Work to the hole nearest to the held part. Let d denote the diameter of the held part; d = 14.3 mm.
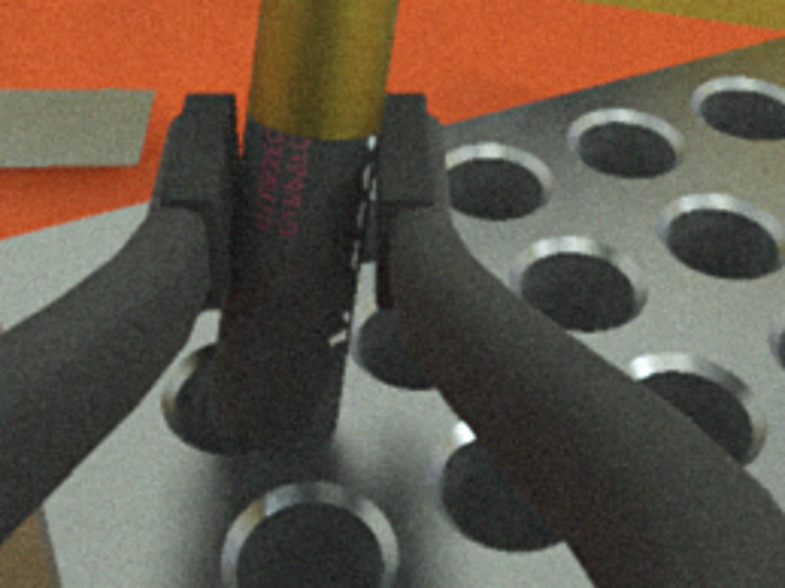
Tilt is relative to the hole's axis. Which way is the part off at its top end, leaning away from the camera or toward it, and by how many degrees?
Away from the camera, 16°

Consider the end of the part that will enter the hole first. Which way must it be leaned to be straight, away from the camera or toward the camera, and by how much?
Away from the camera, 16°

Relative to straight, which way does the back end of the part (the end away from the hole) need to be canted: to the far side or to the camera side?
Camera side

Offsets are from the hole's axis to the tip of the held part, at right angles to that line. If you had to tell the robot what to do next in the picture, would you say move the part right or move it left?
I'd say move it left.

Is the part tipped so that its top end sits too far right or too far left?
right

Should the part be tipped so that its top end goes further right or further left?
left

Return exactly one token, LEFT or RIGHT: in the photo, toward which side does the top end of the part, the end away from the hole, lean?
RIGHT

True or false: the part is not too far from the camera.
True
